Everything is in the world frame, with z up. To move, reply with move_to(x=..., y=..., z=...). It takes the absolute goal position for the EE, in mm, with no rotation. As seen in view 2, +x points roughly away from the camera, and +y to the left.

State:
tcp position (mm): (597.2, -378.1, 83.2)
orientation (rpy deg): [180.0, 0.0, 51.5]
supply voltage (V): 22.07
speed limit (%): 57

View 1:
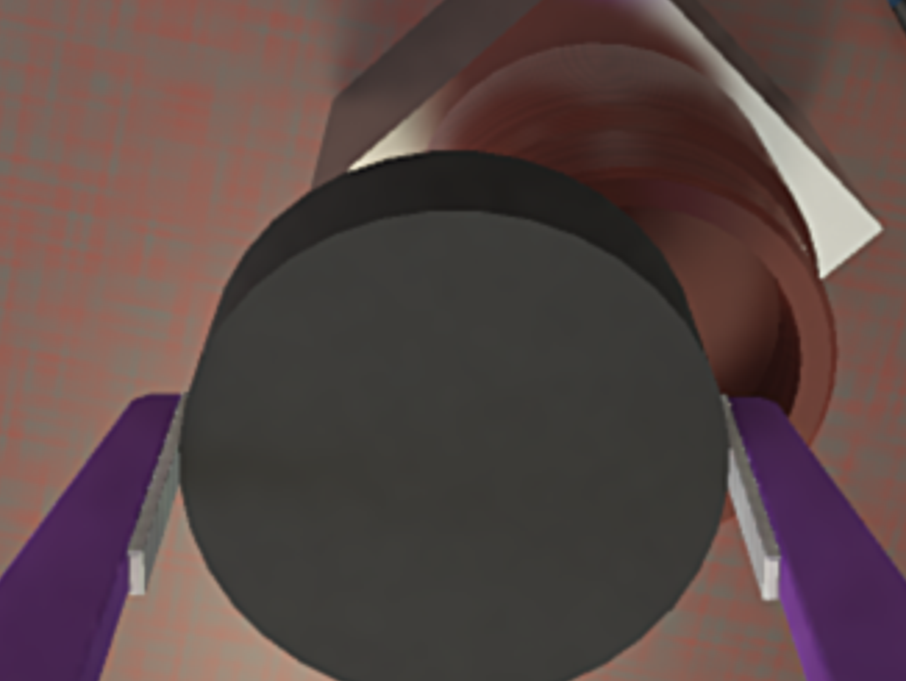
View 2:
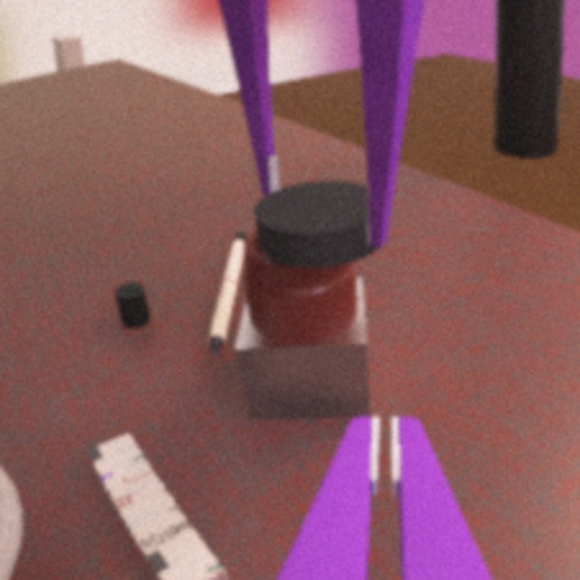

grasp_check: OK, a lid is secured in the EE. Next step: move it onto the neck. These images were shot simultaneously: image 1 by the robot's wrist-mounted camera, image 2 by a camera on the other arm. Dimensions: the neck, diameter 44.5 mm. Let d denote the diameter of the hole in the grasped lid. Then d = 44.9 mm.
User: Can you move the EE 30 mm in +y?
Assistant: move_to(x=597.2, y=-348.1, z=83.2)
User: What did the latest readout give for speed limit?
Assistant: 57%
